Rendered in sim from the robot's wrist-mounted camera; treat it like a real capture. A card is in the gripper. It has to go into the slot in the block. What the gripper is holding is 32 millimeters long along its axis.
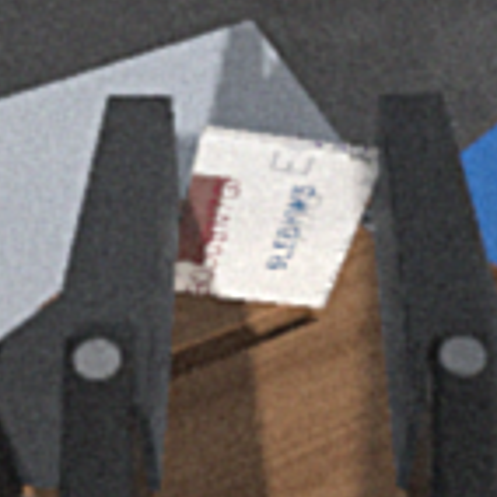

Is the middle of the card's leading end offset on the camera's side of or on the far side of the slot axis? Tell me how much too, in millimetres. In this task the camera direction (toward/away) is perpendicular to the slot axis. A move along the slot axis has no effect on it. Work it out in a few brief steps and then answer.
Leading end at x=244, y=293, slot at x=238, y=337
Gap along the axis ≈ 14.1 mm
Pushed straight in, it lands at x=248, y=345
Its miss has a component of 8.1 px towards the camera
Scale that way ≈ 5.11 px/mm
Offset = 8.1 / 5.11 = 1.6 mm
Answer: 1.6 mm to the camera's side
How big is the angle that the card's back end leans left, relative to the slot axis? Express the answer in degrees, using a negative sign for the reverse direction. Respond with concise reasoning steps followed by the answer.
Leading end at x=244, y=293
30 mm back along its center line: x=290, y=153
If it were straight, that would be at x=233, y=157
The difference has a component of 57.2 px right
At about 7.67 px/mm, that's 57.2 / 7.67 = 7.5 mm
Its back end leans asin(7.5 / 30) = 14° that way, so its leading end points left
Answer: -14
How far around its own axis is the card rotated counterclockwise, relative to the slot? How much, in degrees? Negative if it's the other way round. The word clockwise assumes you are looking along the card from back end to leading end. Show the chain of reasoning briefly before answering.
Across its leading end, its midline runs from x=164, y=283 to x=322, y=302
Matched to the slot, that would run from x=170, y=310 to x=313, y=276
So it's rolled about 24° clockwise
Answer: -24
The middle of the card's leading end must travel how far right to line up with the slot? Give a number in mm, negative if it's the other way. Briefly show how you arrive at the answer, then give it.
Leading end at x=244, y=293, slot at x=238, y=337
Gap along the axis ≈ 14.1 mm
Pushed straight in, it lands at x=248, y=345
Its miss has a component of 9.2 px right
Scale that way ≈ 6.31 px/mm
Offset = 9.2 / 6.31 = 1.5 mm
Answer: -1.5
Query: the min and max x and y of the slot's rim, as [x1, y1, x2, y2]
[156, 298, 318, 377]
